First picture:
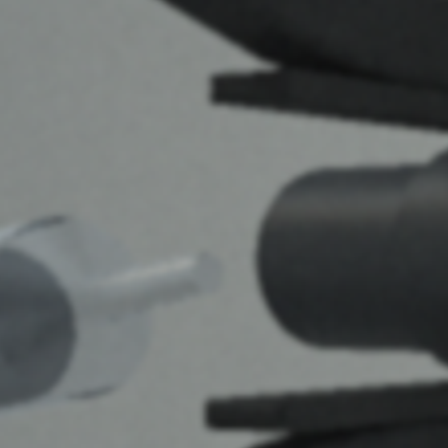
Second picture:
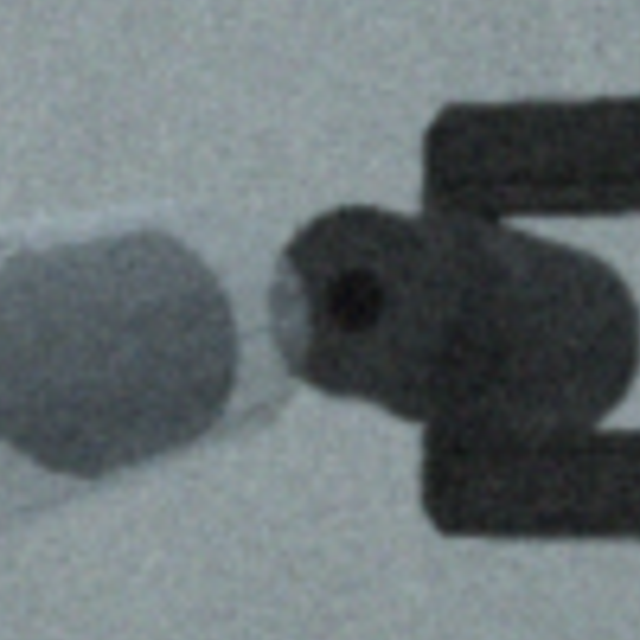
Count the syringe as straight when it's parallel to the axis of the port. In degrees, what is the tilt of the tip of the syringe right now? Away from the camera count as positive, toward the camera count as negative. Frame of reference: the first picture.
+5°
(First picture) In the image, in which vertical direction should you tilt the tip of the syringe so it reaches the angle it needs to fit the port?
Down
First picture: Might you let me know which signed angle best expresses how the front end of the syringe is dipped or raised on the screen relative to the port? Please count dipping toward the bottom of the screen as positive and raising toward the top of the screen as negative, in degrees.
-11°
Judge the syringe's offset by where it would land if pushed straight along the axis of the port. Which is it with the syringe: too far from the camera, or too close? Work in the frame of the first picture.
Too close to the camera, 1.1 mm.
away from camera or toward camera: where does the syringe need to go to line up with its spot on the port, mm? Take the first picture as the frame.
away from camera, 1.1 mm
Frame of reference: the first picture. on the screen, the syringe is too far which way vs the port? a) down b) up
a
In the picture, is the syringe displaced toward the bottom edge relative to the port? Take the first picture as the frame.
Yes
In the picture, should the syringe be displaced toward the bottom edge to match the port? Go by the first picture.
No
